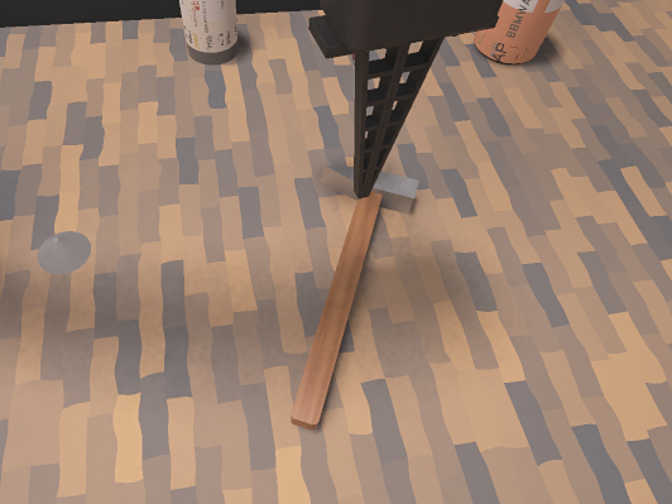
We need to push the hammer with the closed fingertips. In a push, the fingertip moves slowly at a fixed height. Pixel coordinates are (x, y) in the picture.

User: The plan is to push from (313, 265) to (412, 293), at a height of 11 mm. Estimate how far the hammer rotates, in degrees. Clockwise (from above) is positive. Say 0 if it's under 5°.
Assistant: -36
